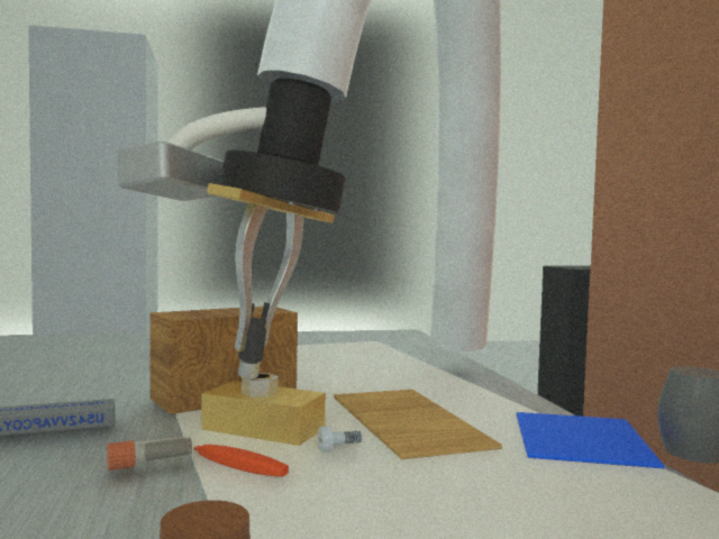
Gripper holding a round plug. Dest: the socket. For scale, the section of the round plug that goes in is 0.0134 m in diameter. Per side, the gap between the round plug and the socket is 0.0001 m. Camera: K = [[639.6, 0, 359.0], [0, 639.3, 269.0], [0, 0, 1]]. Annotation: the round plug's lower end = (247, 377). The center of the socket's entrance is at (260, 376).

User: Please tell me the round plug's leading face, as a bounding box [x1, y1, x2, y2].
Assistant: [240, 374, 254, 379]

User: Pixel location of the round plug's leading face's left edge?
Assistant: (240, 376)

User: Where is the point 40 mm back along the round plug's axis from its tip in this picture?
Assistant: (255, 320)

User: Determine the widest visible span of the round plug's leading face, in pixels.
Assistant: 14 px

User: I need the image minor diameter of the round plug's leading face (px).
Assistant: 5 px

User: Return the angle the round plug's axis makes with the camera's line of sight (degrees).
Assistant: 68 degrees

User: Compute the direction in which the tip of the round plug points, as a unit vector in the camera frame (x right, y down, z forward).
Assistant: [-0.16, 0.97, 0.20]

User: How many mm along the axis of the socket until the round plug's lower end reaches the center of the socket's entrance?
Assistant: 1.0 mm

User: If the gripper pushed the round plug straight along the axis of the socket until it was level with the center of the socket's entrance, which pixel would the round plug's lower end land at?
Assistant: (247, 378)

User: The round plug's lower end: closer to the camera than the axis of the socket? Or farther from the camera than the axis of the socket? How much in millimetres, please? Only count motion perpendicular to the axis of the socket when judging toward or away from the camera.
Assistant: Unclear from this view: somewhere between 11.0 mm closer and 3.0 mm farther. I'd look again from closer, or from another side.

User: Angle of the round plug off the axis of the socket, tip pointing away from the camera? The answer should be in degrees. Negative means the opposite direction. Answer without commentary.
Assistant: 9

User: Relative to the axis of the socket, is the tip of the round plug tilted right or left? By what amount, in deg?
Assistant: Left, 7 degrees

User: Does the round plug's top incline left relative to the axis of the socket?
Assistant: No

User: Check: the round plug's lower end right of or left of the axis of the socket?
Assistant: Left
